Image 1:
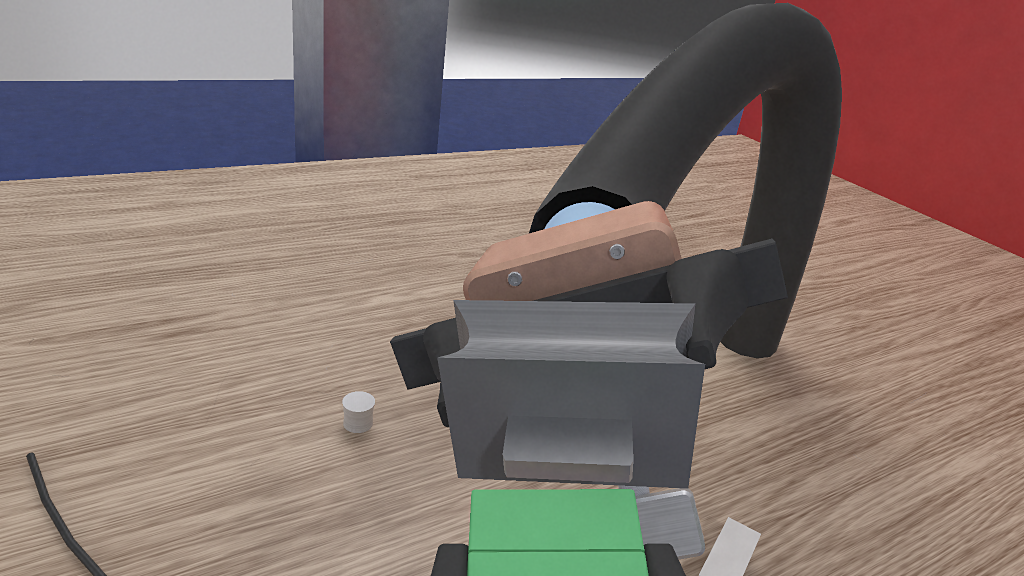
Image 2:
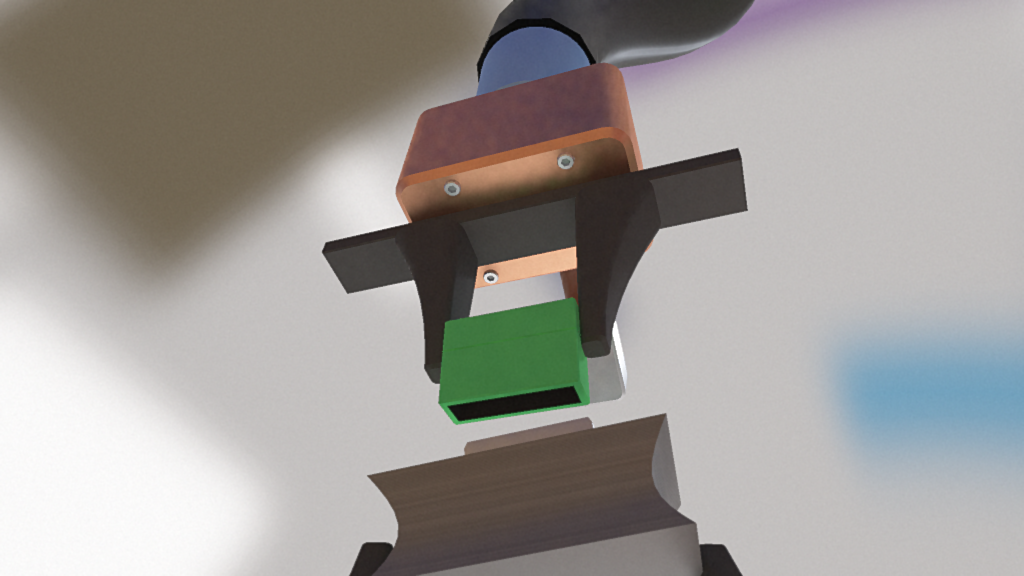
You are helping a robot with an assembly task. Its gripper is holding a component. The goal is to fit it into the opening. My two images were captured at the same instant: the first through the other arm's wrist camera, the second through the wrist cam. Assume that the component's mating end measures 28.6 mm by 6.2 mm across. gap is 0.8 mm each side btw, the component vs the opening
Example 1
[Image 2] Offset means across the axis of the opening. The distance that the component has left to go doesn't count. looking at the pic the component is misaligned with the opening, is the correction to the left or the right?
to the left
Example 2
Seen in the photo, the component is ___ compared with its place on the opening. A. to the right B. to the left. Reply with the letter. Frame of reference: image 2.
A
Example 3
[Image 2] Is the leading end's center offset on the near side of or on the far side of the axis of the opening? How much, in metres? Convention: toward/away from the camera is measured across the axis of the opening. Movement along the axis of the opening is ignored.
0.0010 m to the near side
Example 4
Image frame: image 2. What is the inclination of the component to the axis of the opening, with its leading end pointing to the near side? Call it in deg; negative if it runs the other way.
-2
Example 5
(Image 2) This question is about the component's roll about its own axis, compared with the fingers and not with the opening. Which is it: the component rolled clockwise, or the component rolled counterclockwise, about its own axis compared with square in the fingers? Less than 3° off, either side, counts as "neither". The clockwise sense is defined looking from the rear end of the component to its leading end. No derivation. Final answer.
Counterclockwise
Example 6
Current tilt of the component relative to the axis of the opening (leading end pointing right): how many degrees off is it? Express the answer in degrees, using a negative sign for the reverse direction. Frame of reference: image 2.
-6
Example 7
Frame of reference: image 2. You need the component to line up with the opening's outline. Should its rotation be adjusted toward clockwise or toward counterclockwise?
It should be adjusted toward counterclockwise.
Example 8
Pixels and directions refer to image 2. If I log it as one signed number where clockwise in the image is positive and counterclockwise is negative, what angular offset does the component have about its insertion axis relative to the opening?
4°
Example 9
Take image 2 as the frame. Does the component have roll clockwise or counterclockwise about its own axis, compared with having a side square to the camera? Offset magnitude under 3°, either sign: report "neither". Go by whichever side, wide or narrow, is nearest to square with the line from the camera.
Counterclockwise
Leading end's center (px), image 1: (567, 471)
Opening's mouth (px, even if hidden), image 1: (552, 504)
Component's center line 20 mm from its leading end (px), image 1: (570, 405)
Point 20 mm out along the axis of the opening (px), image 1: (548, 432)
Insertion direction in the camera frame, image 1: [0.00, 0.60, -0.80]
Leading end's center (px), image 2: (529, 435)
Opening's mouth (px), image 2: (513, 404)
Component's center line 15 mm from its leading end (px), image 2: (537, 499)
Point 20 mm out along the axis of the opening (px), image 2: (513, 486)
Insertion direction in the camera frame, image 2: [0.01, -0.77, 0.64]
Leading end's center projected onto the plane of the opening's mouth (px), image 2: (529, 402)
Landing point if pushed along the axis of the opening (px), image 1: (569, 504)
